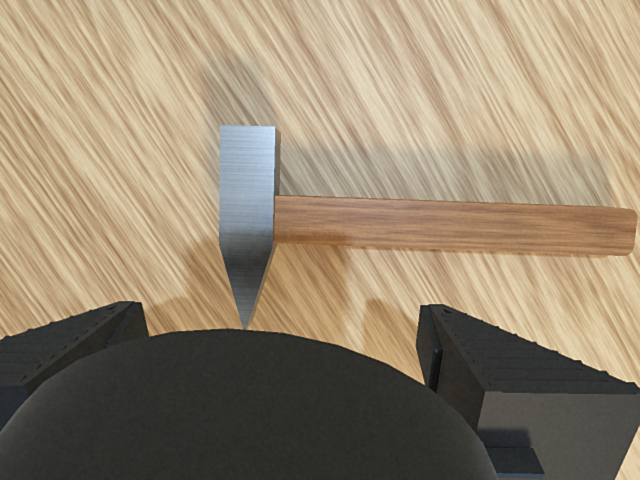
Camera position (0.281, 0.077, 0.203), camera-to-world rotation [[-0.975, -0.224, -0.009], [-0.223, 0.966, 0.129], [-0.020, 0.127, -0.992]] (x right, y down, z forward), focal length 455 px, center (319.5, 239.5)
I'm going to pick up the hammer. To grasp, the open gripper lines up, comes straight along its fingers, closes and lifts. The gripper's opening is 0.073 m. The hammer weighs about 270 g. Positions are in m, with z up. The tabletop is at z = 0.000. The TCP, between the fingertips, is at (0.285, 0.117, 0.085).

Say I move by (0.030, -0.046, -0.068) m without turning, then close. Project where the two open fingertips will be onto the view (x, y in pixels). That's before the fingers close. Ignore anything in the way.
(161, 148) and (341, 149)

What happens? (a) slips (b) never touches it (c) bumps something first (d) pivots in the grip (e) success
e

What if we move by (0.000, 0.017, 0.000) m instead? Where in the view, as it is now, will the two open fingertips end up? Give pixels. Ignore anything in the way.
(136, 380) and (401, 384)

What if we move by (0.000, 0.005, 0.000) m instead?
(143, 340) and (412, 343)

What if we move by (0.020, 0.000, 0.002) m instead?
(70, 308) and (344, 310)

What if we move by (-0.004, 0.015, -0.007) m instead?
(160, 364) and (412, 368)

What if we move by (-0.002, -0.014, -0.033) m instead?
(199, 256) and (415, 258)

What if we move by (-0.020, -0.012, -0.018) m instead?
(240, 282) and (479, 284)

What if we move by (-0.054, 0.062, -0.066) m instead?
(303, 437) and (473, 440)

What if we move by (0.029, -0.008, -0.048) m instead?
(125, 244) and (320, 246)
